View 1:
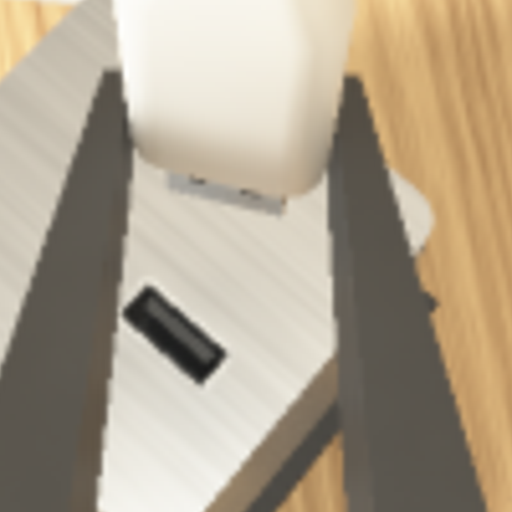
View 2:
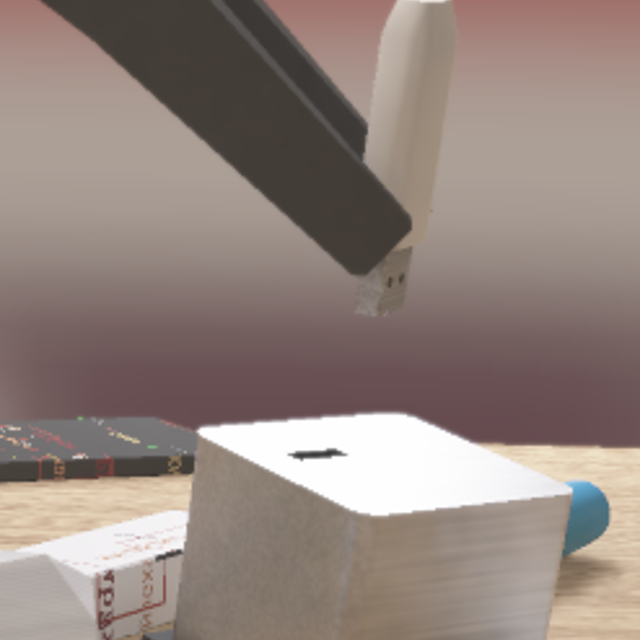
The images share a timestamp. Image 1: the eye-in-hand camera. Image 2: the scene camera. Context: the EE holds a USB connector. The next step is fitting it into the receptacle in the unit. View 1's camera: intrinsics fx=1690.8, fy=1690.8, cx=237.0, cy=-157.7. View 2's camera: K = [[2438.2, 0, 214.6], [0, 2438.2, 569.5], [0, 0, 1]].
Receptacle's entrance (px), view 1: [173, 334]
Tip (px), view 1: [229, 183]
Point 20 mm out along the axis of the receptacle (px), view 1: [169, 286]
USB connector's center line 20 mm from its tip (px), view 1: [230, 111]
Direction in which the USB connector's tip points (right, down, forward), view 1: [-0.01, 0.50, 0.87]
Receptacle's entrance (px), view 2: [317, 454]
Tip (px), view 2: [379, 309]
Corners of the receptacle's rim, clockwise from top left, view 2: [281, 452], [335, 448], [353, 456], [299, 461]
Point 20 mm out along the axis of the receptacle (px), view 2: [333, 347]
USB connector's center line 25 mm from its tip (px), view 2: [400, 166]
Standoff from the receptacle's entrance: 29.3 mm
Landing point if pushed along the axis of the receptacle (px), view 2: [354, 470]
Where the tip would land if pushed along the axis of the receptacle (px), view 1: [227, 265]
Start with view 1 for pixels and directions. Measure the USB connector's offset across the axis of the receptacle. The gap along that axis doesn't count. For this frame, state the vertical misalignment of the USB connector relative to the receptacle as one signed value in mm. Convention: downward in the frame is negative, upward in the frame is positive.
+7.9 mm
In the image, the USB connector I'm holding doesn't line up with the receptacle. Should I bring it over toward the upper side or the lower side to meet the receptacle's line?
lower
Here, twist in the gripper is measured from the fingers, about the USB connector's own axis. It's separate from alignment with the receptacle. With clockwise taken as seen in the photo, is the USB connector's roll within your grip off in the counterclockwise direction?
No
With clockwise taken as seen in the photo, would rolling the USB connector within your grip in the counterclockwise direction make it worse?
No
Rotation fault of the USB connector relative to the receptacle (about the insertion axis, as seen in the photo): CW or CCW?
CCW
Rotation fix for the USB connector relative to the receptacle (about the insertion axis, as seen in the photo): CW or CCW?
CW
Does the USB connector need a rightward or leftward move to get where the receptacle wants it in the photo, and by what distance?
Leftward, 6.0 mm
